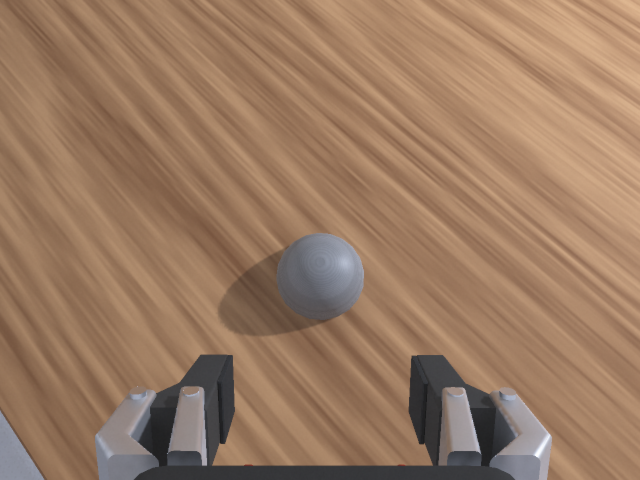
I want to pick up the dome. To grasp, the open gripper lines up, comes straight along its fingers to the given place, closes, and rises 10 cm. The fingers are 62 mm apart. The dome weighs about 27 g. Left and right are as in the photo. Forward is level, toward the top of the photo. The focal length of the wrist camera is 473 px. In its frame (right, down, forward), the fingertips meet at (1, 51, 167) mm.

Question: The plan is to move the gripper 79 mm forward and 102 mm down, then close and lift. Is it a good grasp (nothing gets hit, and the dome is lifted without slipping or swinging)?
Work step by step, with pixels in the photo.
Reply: Open fingertips: (269, 266) and (370, 266)
Their height above the table: 12 mm
Way in: clear.
The fingers overlap it by 19 mm from their tips.
Width at the pads: 52 mm
Once gripped, the pads press on it about 20° from head-on.
Weight: about 27 g
Center of mass: (320, 271)
The pads can hold that.
Answer: Yes.

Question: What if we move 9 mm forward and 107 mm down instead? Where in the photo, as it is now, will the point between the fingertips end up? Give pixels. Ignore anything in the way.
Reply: (319, 386)

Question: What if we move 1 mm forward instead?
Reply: (322, 381)

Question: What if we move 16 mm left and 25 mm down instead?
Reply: (280, 389)

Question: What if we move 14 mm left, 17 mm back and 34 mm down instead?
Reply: (287, 436)
